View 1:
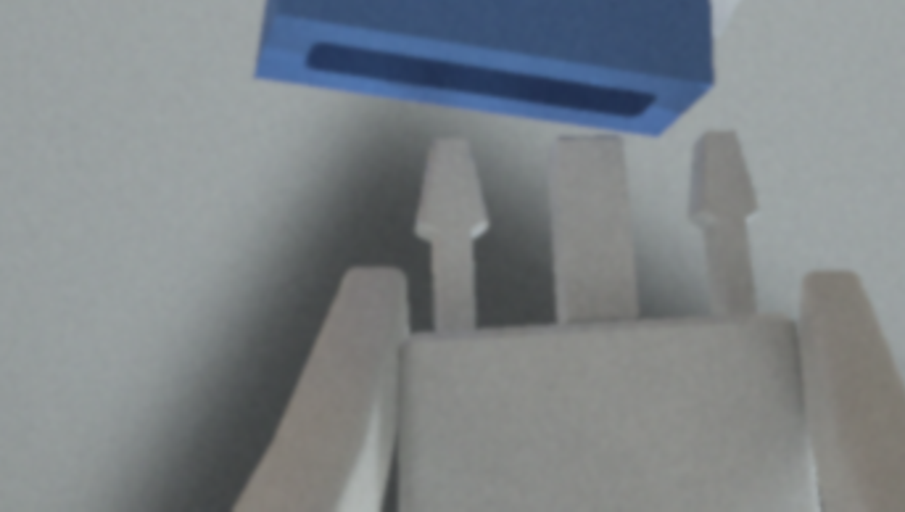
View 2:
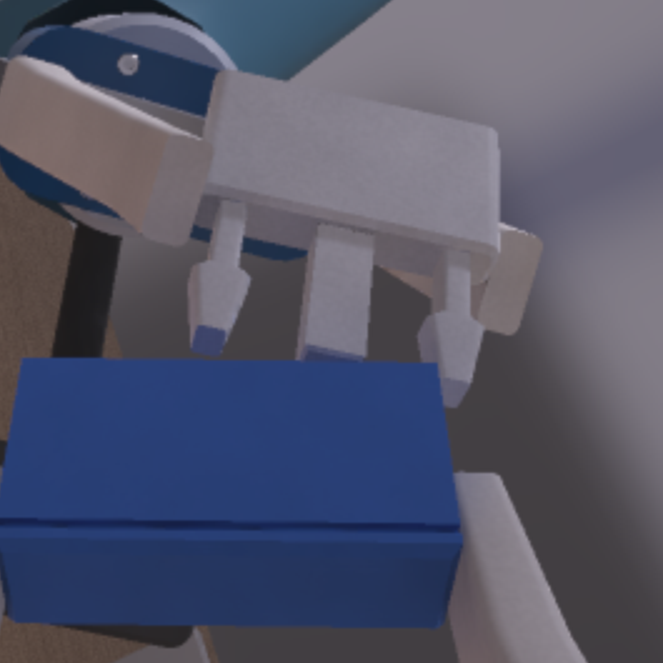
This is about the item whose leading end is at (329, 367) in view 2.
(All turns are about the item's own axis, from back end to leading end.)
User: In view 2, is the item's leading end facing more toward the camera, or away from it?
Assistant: toward

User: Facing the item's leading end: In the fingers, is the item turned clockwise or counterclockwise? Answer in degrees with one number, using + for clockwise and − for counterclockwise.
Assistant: -11
